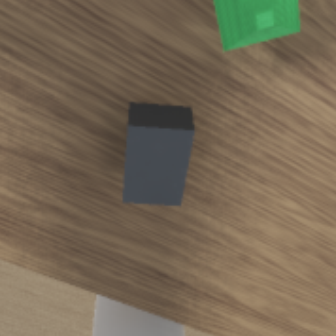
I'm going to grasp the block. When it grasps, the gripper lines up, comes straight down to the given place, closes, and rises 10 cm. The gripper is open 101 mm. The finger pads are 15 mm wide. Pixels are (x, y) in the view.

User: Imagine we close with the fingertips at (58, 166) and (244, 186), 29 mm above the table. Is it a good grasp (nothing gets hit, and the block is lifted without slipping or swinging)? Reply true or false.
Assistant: false
